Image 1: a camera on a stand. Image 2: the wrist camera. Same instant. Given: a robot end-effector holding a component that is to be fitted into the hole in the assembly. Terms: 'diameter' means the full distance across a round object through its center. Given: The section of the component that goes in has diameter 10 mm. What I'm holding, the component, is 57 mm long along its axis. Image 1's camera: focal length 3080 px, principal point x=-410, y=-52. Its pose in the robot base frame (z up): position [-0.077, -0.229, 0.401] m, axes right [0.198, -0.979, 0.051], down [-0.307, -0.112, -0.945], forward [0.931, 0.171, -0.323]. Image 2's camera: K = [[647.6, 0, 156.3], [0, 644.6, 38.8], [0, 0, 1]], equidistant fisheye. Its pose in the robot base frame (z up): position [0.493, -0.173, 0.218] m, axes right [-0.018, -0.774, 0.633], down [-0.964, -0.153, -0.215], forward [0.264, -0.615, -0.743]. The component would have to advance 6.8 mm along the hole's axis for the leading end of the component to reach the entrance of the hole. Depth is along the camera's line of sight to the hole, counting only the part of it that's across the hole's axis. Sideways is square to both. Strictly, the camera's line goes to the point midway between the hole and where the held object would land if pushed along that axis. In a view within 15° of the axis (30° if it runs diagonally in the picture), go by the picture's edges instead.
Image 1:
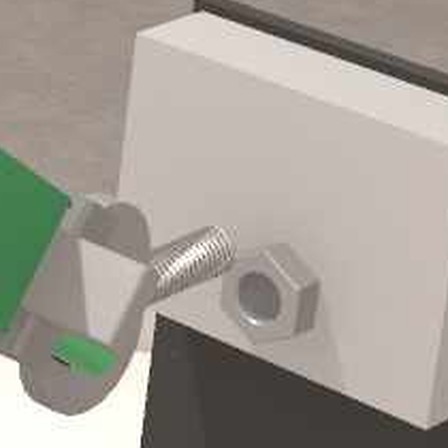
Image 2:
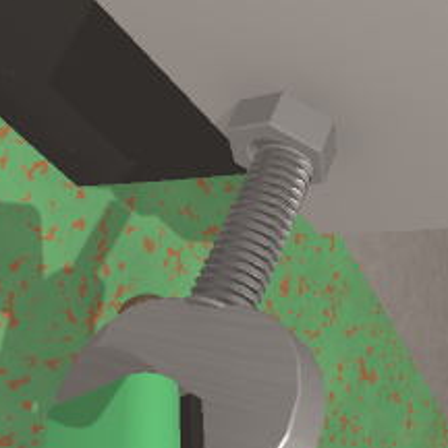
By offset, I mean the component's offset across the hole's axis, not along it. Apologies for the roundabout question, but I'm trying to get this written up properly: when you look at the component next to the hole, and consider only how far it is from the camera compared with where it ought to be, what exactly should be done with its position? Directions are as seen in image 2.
Move it farther from the camera
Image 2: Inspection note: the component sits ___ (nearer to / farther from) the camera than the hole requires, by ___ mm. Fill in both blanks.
Nearer to, 11.9 mm
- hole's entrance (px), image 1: x=258, y=298
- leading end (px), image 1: x=216, y=249
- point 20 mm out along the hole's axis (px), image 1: x=197, y=324
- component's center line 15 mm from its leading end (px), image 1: x=170, y=268
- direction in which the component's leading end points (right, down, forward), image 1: [0.73, -0.19, 0.65]
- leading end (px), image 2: x=285, y=161
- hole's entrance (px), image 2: x=275, y=158
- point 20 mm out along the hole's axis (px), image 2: x=232, y=253
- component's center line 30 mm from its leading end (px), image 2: x=209, y=331
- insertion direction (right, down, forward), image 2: [0.44, -0.69, 0.57]
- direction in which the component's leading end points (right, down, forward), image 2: [0.44, -0.69, 0.57]
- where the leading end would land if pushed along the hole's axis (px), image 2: x=299, y=128
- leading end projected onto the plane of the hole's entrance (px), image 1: x=236, y=241
